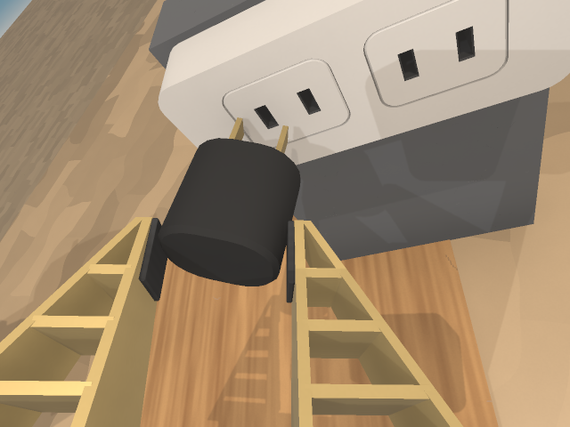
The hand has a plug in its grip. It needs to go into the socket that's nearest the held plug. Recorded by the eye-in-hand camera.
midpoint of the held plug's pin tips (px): [263, 129]
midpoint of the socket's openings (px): [287, 109]
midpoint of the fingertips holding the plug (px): [226, 232]
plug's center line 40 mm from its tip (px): [220, 254]
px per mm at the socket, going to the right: 3.7
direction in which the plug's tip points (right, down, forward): [0.21, -0.81, 0.55]
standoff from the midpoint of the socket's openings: 2.6 mm
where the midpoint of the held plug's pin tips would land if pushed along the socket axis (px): [263, 122]
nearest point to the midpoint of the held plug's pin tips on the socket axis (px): [287, 116]
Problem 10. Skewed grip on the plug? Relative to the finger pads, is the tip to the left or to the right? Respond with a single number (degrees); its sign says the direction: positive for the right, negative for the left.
12
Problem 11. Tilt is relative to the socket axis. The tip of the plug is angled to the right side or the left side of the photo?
It is angled to the right side.
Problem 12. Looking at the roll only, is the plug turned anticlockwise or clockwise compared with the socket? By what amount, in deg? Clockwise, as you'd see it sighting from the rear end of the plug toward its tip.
clockwise, 28°
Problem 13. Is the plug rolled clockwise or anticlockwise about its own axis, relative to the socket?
clockwise
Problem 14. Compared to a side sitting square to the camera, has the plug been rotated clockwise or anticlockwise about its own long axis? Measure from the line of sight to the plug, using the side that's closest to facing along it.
anticlockwise
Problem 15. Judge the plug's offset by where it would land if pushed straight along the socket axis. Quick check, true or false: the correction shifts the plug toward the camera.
True
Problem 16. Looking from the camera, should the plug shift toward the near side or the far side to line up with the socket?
Near side
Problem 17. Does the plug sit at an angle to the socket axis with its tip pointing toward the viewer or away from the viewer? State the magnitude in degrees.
away, 1°
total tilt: 12°
